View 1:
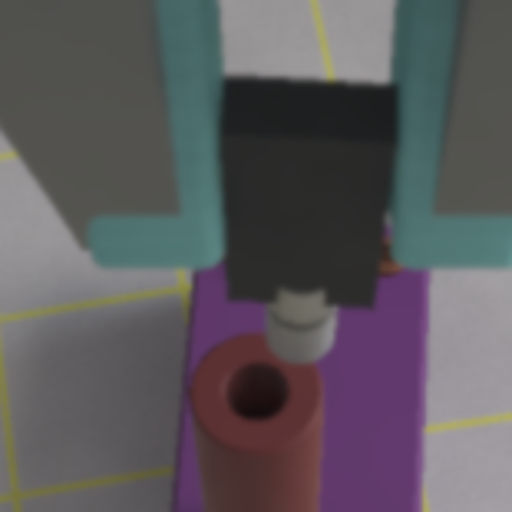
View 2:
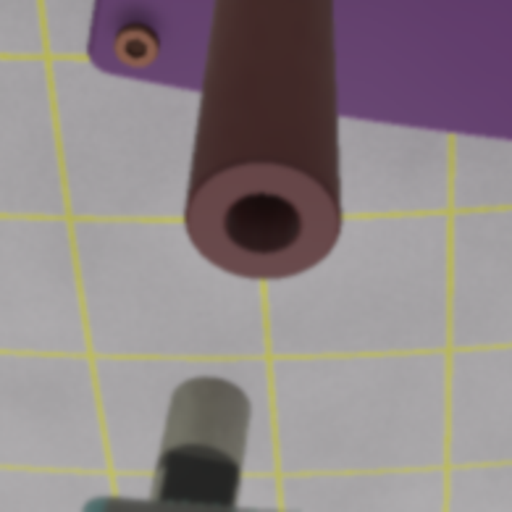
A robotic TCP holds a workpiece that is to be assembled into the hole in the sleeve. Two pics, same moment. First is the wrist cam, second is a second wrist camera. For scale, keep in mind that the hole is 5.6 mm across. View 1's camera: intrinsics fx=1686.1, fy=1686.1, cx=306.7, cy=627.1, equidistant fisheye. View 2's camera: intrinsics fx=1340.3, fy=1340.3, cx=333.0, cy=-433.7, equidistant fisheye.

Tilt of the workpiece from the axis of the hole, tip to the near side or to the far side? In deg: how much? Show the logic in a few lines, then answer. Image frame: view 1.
Tip at (299, 333)
30 mm back along its center line: (308, 146)
If it were straight, that would be at (302, 122)
The difference has a component of 23.7 px to the near side
At about 13.55 px/mm, that's 23.7 / 13.55 = 1.7 mm
Its rear end leans asin(1.7 / 30) = 3° that way, so its tip points to the far side
Answer: Far side, 3°
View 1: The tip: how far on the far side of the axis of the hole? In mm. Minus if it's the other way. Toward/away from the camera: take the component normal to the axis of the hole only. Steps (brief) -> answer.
View 1: tip at (299, 333), hole at (256, 391)
View 2: tip at (211, 402), hole at (262, 223)
Let g be the gap along the axis, d the offset away from view 1's camera, and s the offset to the right in view 1
s ≈ 3.6 mm
In view 1 it looks 4.4 mm out along the axis: 0.41 g + 0.91 d - 0.03 s = 4.4
In view 2 it looks 12.6 mm out along the axis: 0.59 g + 0.05 d + 0.81 s = 12.6
Solving: g = 16.6 mm, d = -2.5 mm
Answer: -2.5
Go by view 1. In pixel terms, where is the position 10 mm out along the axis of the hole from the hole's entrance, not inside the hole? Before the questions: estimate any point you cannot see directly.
(254, 341)
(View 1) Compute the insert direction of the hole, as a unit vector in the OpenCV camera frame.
[-0.01, 0.27, 0.96]
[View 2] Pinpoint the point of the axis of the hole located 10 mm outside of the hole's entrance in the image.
(258, 305)
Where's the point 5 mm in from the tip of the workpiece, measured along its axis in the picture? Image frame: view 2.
(202, 454)
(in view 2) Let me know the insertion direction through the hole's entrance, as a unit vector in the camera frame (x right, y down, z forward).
[-0.02, -0.14, 0.99]
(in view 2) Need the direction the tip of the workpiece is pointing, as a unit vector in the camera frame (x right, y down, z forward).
[0.04, -0.14, 0.99]
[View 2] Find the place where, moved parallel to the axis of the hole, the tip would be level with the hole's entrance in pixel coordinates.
(224, 256)
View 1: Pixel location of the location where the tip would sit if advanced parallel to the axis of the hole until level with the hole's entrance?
(298, 417)
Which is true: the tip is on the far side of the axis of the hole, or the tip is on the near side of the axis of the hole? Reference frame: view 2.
Far side
